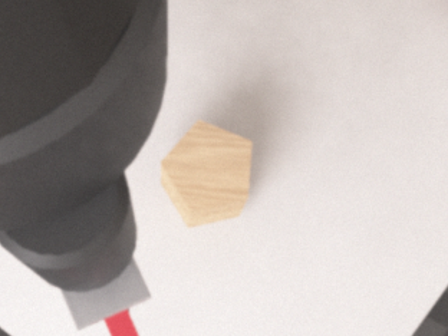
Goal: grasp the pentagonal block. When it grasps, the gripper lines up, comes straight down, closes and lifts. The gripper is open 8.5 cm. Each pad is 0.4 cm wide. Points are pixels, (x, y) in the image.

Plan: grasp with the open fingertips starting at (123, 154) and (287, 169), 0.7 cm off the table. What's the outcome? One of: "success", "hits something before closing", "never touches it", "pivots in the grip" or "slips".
success
